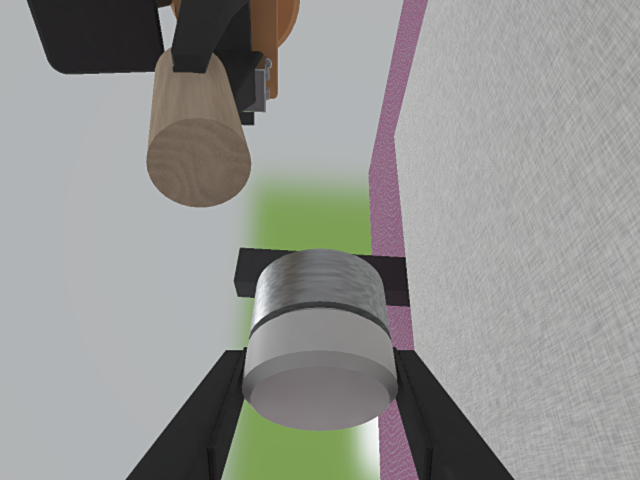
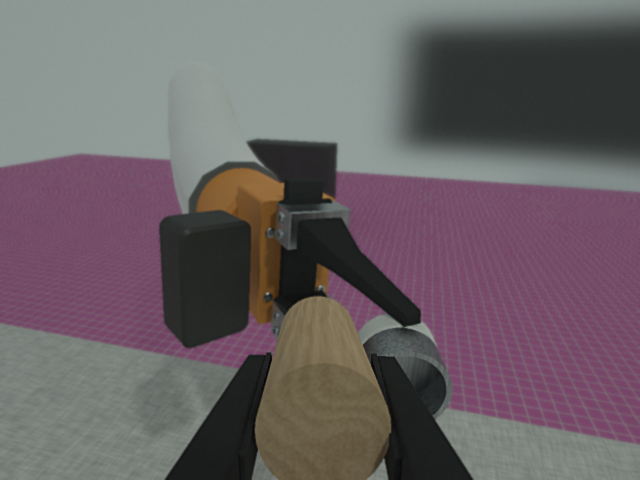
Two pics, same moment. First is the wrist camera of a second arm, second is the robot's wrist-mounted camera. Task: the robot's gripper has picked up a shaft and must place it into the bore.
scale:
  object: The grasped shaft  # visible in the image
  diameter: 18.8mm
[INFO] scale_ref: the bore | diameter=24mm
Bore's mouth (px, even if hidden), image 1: (320, 293)
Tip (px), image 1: (200, 166)
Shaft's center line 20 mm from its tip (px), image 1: (196, 121)
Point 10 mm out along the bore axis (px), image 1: (320, 260)
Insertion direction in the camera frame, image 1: [0.00, 0.68, -0.73]
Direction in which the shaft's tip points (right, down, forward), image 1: [0.27, 0.63, -0.73]
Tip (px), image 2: (317, 333)
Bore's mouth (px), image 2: (404, 391)
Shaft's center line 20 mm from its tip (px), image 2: (319, 361)
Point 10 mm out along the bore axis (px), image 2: (410, 417)
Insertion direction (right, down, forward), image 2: [0.03, -0.32, 0.95]
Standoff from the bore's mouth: 0.0087 m
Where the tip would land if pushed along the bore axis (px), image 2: (319, 316)
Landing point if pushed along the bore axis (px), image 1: (189, 194)
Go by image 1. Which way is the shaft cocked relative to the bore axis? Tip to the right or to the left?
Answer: Right
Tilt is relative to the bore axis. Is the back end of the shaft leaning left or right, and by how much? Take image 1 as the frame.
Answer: Left, 15°
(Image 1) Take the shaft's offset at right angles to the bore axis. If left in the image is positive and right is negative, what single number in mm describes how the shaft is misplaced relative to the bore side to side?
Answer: +27.1 mm
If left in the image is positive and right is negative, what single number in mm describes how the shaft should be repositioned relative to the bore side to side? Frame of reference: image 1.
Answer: -27.1 mm
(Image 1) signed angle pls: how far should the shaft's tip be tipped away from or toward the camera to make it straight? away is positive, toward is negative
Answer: +5°
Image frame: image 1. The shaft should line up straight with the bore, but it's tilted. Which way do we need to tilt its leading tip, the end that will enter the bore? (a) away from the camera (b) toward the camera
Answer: a
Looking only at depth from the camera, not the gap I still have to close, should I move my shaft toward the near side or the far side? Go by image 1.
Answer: Toward the far side.
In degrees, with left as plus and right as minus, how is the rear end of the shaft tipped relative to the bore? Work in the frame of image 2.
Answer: -5°
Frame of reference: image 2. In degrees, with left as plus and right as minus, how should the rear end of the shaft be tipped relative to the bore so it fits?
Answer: +5°
